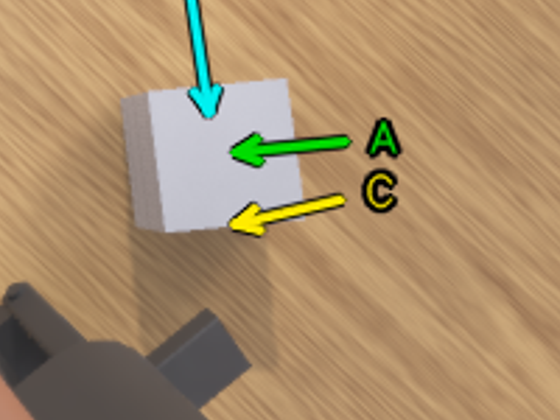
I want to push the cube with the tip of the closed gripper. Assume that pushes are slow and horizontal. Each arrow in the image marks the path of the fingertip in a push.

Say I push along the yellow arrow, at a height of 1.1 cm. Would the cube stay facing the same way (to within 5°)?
No.
